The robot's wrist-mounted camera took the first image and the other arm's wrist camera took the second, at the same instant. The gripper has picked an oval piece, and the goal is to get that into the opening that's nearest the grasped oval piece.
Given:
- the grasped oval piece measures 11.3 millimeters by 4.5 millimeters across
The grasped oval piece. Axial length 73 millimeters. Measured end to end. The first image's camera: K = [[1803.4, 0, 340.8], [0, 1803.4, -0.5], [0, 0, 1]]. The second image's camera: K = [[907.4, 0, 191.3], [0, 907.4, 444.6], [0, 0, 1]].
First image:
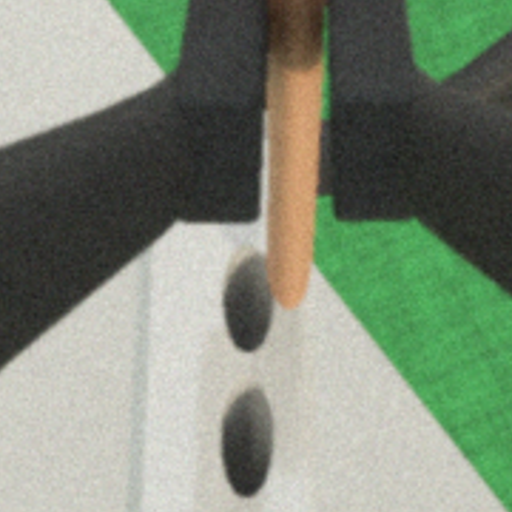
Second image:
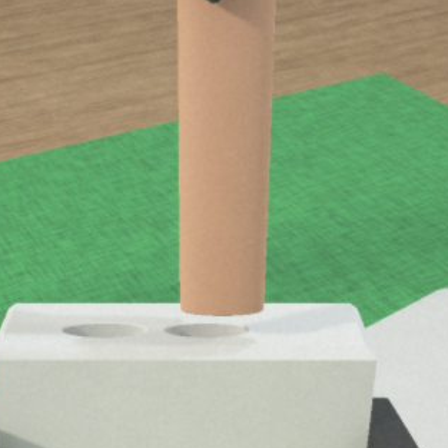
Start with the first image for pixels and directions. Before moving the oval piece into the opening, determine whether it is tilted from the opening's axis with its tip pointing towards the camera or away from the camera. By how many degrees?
0 degrees

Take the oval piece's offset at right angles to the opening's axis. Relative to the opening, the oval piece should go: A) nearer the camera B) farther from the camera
A

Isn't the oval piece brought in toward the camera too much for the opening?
No

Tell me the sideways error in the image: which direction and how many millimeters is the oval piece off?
Right, 3.5 mm

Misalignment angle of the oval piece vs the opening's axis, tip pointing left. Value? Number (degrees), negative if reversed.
-3

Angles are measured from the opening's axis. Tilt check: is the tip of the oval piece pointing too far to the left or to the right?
right
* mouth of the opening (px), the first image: (248, 296)
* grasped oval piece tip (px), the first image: (289, 258)
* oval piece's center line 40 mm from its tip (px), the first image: (296, 19)
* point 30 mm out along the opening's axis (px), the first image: (264, 135)
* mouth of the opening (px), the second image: (206, 329)
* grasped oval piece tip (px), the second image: (221, 310)
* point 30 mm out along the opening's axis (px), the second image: (208, 106)
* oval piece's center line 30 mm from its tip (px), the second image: (225, 72)
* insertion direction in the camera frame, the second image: [0.00, 0.85, 0.52]
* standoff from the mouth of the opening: 4.4 mm
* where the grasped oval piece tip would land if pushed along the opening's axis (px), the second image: (221, 340)
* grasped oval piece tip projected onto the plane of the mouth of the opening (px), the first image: (286, 279)

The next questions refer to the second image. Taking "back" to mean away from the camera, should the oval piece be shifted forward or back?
back
